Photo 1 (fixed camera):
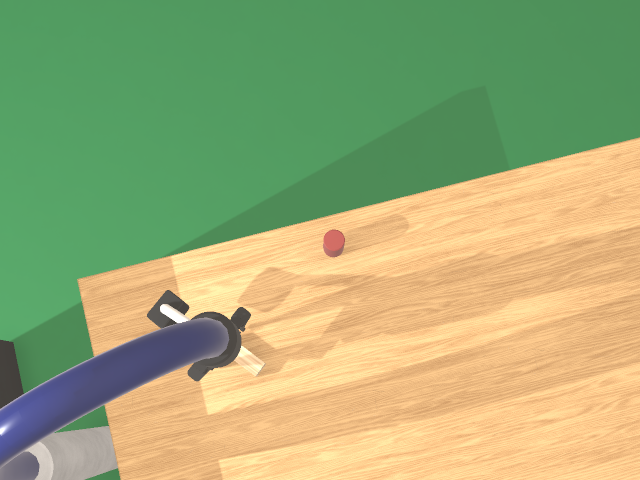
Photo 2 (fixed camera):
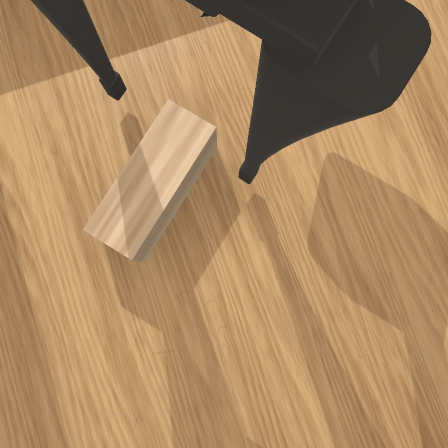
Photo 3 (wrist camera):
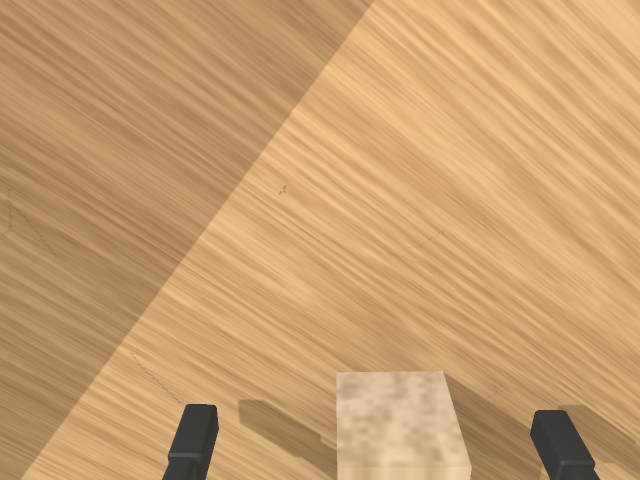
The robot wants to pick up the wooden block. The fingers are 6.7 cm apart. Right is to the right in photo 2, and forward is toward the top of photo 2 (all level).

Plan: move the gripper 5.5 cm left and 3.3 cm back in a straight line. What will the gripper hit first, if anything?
The wooden block
